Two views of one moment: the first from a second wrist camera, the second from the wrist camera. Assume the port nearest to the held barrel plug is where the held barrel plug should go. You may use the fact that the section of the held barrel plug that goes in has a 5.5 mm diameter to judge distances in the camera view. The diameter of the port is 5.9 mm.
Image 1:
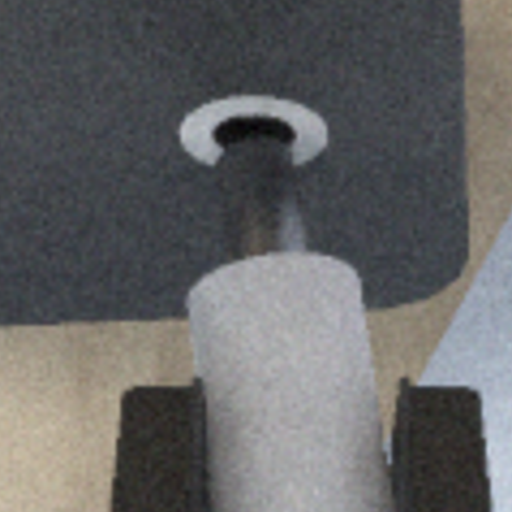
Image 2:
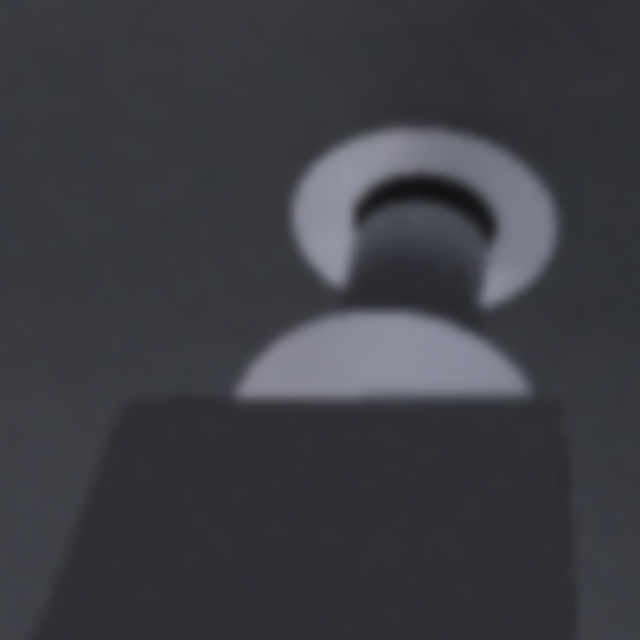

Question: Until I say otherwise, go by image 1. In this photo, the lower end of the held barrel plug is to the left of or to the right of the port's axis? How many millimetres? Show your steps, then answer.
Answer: Tip at (253, 149), port at (253, 134)
Gap along the axis ≈ 1.2 mm
Pushed straight in, it lands at (253, 134)
Its miss has a component of 0.2 px to the left
Scale that way ≈ 14.31 px/mm
Offset = 0.2 / 14.31 = 0.0 mm
Answer: 0.0 mm
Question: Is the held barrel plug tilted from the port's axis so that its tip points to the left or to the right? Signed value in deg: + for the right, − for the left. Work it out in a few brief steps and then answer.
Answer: Tip at (253, 149)
20 mm back along its center line: (290, 418)
If it were straight, that would be at (249, 421)
The difference has a component of 40.7 px to the right
At about 15.44 px/mm, that's 40.7 / 15.44 = 2.6 mm
Its tail end leans asin(2.6 / 20) = 7° that way, so its tip points to the left
Answer: -7
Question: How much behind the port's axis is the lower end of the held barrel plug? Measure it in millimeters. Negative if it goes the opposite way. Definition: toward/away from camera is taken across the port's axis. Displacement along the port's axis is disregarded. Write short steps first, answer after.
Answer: Image 1: tip at (253, 149), port at (253, 134)
Image 2: tip at (421, 245), port at (425, 222)
Let g be the gap along the axis, d the offset away from image 1's camera, and s the offset to the right in image 1
s ≈ 0.0 mm
In image 1 it looks 1.0 mm out along the axis: 0.87 g + 0.5 d = 1.0
In image 2 it looks 0.0 mm across the axis (right is positive): 0.99 d - 0.15 s = 0.0
Solving: g = 1.1 mm, d = 0.0 mm
Answer: 0.0
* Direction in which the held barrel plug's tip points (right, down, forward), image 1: [-0.13, -0.92, 0.38]
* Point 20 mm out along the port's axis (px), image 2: (370, 633)
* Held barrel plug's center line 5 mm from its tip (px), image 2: (407, 327)
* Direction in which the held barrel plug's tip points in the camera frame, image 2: [0.00, -0.48, 0.88]
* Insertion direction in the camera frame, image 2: [0.00, -0.59, 0.81]
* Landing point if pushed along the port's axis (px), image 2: (424, 222)
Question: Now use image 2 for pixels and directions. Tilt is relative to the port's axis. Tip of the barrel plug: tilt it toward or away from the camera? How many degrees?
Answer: Toward, 7°
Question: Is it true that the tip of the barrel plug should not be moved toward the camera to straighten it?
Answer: No
